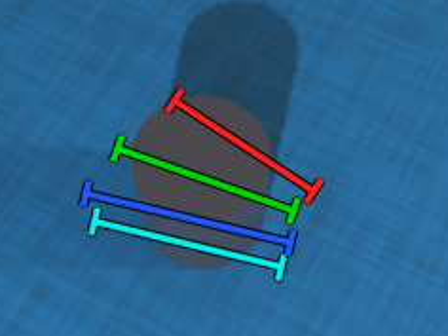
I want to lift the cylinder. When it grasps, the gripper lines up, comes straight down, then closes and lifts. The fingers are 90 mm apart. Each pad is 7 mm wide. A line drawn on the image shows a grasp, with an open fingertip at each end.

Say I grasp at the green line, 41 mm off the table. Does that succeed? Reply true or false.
true
